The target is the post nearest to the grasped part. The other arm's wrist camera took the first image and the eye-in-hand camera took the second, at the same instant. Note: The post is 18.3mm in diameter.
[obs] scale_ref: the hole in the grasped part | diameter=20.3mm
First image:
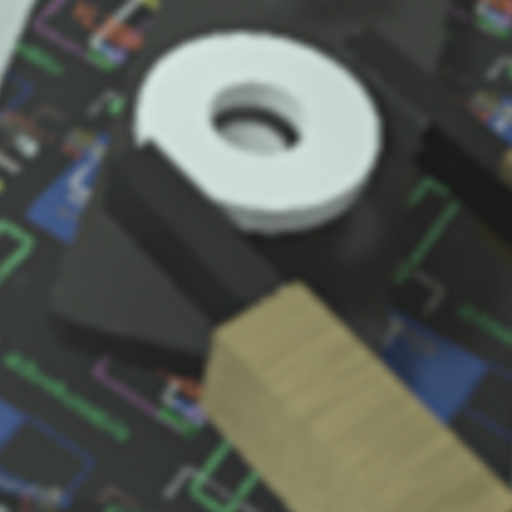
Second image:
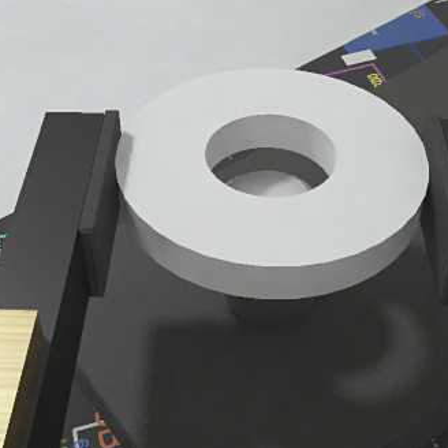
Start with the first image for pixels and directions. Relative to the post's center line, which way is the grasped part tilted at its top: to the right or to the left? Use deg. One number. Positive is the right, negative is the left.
1
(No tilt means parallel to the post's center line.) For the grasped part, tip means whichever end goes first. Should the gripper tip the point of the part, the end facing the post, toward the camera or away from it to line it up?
Away from it
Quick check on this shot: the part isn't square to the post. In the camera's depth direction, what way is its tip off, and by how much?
Toward the camera, 5°
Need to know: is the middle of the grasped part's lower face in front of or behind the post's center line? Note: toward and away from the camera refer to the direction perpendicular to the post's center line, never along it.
Behind
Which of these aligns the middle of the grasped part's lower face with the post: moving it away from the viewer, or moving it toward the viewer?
Toward
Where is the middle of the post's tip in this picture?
x=248, y=152
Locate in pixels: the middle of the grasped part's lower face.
x=253, y=140
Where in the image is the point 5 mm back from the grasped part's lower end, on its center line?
x=257, y=123
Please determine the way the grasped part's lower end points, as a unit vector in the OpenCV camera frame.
[-0.07, 0.70, 0.71]
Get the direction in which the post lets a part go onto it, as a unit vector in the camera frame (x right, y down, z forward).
[-0.03, 0.65, 0.76]
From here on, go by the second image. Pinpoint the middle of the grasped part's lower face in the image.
x=268, y=186
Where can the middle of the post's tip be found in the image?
x=264, y=201
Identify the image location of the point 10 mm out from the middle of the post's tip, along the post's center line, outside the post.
x=261, y=155
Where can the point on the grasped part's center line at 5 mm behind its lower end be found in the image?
x=270, y=162
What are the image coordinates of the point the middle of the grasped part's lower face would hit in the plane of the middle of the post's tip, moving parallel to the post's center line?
x=269, y=201
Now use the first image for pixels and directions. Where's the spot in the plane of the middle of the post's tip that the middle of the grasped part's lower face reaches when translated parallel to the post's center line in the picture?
x=251, y=150
